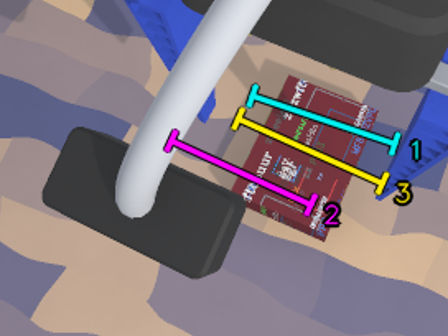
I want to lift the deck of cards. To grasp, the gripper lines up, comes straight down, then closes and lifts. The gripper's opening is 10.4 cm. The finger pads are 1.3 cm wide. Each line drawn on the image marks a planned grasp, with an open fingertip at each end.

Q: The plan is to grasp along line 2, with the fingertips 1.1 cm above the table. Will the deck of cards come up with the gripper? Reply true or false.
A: false
